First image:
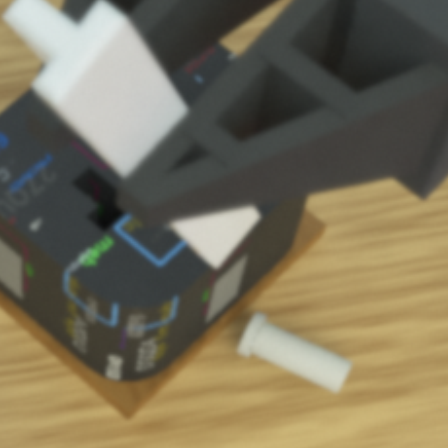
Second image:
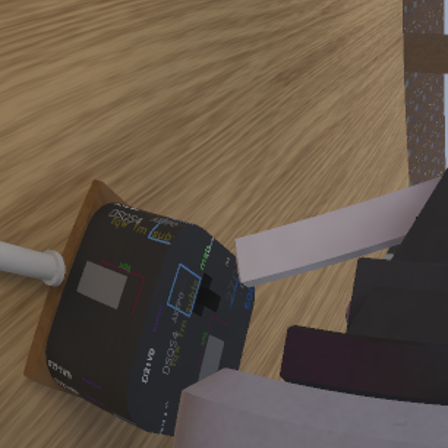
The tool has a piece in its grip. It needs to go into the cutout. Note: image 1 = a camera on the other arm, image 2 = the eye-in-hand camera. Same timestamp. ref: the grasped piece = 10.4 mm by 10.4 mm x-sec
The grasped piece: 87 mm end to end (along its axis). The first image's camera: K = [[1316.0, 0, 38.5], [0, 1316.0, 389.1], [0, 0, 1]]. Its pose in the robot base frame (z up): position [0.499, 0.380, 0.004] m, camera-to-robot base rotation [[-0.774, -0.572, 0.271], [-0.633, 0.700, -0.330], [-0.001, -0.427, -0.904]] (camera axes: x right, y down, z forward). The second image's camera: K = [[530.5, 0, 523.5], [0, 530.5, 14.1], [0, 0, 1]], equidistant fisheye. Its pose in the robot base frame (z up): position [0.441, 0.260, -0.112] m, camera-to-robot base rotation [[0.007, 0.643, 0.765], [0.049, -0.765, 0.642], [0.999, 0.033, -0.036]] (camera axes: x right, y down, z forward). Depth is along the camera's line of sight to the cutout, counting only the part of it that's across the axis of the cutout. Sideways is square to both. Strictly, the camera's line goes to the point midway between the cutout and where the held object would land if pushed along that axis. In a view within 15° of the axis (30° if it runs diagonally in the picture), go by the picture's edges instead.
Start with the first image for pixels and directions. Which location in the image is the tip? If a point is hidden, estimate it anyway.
[214, 223]
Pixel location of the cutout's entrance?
[103, 193]
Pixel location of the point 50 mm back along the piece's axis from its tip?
[140, 135]
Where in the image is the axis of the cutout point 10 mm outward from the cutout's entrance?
[105, 161]
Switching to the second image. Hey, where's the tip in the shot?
[245, 269]
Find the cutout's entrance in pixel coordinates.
[208, 298]
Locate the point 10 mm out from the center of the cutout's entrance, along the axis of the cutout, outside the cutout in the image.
[238, 307]
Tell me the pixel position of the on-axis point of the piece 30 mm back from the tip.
[370, 233]
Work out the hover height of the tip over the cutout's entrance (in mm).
24.8 mm
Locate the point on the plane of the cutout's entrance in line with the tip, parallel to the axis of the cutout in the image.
[161, 246]
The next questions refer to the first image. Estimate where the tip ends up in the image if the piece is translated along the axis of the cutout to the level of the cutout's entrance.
[197, 300]
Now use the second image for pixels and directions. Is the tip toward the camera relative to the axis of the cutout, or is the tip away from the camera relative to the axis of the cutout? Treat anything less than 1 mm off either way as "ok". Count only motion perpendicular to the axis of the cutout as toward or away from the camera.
Toward
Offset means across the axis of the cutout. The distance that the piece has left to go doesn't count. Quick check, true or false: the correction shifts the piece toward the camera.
False
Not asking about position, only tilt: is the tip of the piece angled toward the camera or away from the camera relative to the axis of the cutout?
Toward
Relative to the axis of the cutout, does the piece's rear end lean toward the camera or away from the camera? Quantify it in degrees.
Away, 5°
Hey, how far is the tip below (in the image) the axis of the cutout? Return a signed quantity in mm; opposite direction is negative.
-9.7
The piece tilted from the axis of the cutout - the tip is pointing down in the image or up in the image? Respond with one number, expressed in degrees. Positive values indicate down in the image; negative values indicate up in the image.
26
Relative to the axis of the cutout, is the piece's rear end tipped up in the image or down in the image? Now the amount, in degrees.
Up, 26°
